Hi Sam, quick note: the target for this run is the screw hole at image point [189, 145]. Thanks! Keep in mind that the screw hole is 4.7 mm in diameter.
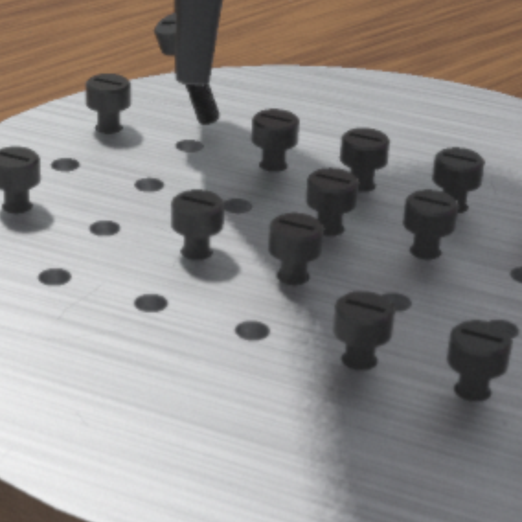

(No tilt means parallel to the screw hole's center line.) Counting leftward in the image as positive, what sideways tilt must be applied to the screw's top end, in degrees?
-18.0°
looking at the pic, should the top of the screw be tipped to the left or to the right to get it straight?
right
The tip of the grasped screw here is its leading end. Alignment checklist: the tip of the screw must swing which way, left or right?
left
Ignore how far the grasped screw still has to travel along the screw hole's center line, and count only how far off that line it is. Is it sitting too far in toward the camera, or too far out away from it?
Too far out away from it
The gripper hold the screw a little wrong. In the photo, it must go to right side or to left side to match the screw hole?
Left side
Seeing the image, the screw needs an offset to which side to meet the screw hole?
The left
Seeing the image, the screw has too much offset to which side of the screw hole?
The right
